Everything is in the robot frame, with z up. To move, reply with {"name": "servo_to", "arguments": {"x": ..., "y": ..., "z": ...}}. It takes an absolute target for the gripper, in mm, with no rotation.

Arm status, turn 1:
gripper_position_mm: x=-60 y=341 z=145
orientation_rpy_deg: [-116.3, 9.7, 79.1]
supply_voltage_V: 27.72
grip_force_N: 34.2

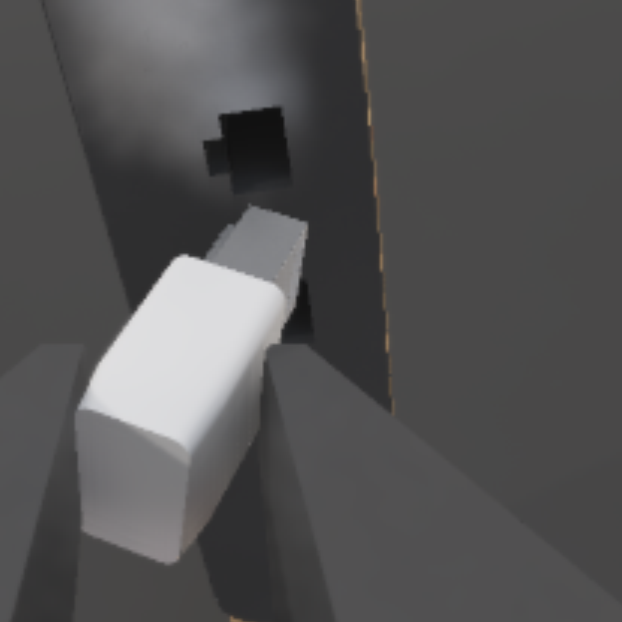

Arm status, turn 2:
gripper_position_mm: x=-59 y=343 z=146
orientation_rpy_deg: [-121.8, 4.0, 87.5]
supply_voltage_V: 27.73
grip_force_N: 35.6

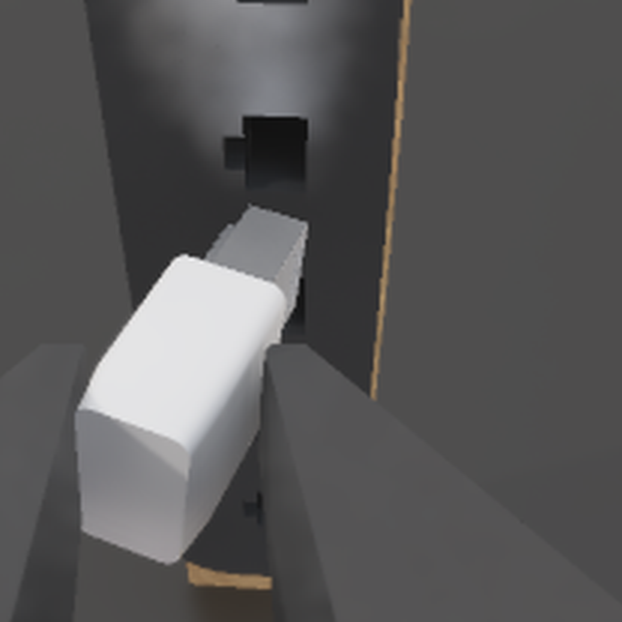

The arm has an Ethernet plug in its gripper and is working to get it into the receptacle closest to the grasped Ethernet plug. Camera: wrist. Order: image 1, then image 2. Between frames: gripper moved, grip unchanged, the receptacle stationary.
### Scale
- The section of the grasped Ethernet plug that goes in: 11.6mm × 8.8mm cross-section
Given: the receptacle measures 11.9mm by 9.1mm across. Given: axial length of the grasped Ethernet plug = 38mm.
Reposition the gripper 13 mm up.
{"name": "servo_to", "arguments": {"x": -59, "y": 343, "z": 159}}
